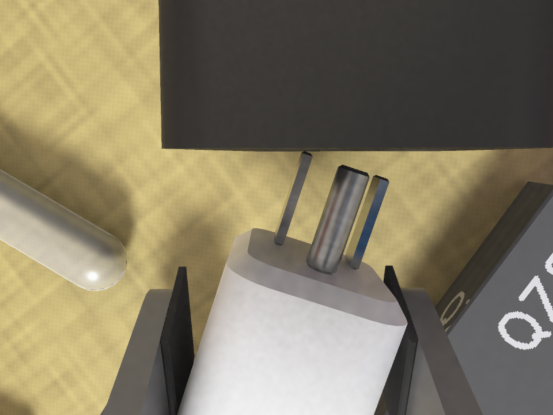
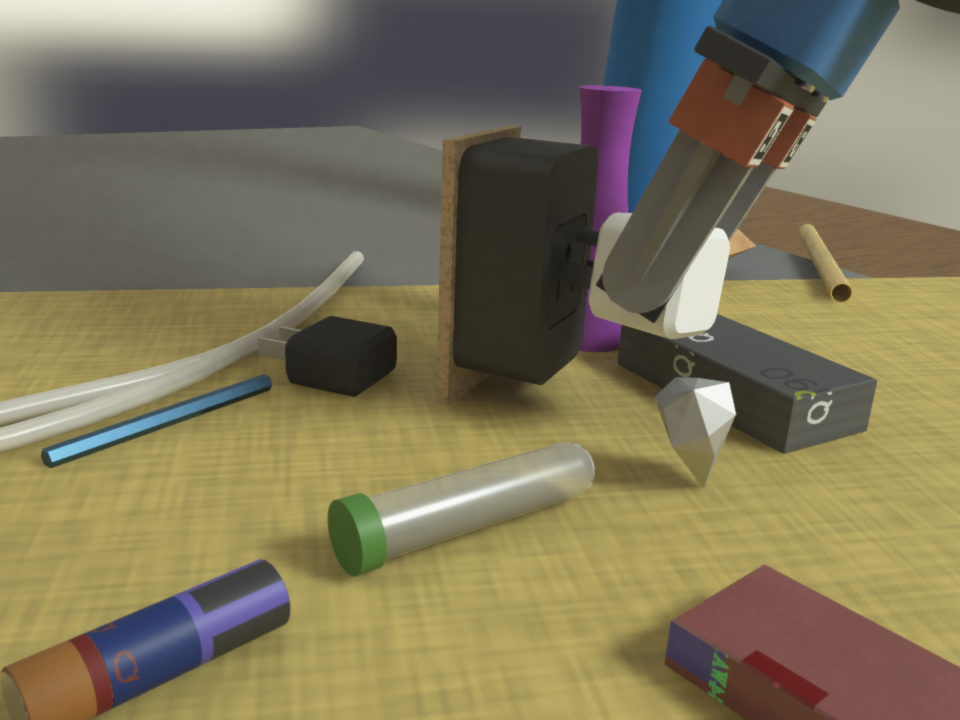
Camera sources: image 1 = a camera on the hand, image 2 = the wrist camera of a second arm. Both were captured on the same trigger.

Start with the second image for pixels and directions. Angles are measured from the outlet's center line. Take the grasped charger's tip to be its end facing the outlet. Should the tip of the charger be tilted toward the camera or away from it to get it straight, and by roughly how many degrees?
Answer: Toward the camera, 18°
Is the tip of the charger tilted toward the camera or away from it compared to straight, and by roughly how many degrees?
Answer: Away from the camera, 18°
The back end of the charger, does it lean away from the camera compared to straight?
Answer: No
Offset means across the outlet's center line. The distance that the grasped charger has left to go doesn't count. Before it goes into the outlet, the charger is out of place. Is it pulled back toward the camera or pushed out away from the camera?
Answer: Pulled back
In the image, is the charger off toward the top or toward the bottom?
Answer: Top
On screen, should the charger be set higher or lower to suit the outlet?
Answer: lower
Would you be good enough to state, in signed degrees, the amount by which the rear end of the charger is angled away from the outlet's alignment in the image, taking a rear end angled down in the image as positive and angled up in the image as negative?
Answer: +4°
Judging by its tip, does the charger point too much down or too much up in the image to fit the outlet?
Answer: up
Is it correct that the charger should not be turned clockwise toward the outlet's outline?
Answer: Yes
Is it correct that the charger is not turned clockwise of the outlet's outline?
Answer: No
